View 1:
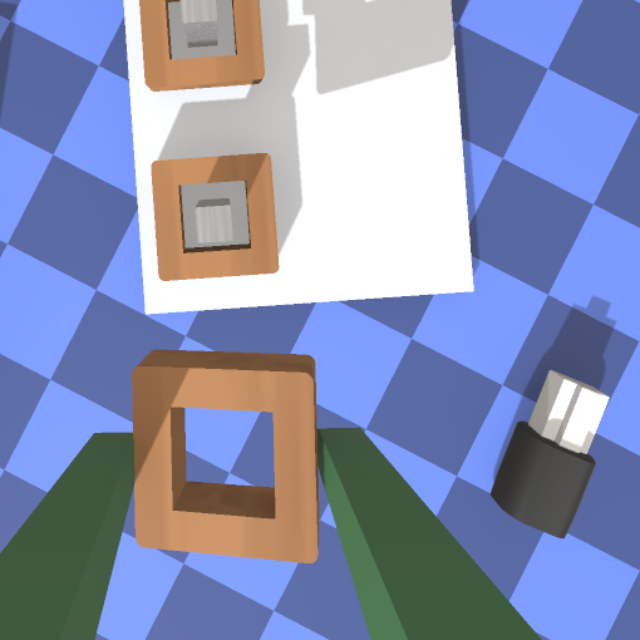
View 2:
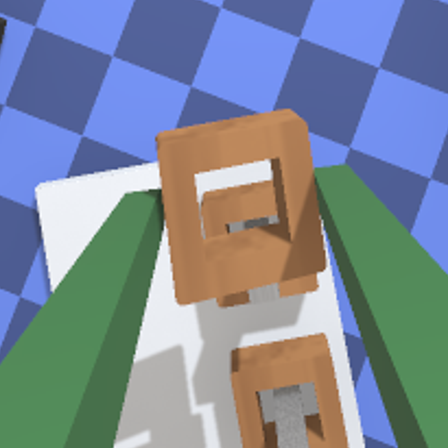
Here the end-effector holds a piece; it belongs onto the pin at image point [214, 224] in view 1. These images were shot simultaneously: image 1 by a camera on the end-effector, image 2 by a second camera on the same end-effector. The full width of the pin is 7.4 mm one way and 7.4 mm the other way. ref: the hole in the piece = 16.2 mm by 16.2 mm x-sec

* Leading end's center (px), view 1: [231, 436]
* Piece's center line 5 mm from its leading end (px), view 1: [226, 449]
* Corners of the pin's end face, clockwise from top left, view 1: [195, 207], [230, 204], [233, 240], [197, 243]
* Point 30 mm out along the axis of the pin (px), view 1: [212, 241]
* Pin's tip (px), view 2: [262, 286]
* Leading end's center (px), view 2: [234, 190]
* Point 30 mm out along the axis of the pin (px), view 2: [271, 382]
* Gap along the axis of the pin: 24 mm
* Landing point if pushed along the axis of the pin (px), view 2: [234, 150]
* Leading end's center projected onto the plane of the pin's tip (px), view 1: [229, 386]

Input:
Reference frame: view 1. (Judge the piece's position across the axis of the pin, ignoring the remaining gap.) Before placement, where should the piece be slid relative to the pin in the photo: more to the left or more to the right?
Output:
It should be slid more to the left.

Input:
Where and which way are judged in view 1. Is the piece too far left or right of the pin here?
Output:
right

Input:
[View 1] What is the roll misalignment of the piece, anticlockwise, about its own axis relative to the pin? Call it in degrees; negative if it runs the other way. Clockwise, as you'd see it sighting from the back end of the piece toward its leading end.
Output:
-3

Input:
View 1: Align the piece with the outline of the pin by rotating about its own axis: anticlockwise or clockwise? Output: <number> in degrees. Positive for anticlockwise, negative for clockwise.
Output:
3

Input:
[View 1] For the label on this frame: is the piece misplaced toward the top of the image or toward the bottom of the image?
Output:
Bottom

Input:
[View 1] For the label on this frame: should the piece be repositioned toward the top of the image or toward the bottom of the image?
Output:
Top

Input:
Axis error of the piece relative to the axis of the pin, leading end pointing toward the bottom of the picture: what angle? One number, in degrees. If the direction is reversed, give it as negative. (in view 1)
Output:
0

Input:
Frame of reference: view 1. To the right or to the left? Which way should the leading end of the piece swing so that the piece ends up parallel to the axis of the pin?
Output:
Left

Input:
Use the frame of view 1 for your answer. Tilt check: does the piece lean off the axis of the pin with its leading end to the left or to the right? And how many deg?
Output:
10° right

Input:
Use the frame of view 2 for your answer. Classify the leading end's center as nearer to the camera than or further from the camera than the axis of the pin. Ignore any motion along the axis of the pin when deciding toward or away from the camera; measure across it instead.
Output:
Nearer

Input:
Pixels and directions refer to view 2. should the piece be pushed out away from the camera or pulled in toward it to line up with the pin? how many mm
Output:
pushed out away from the camera, 33 mm
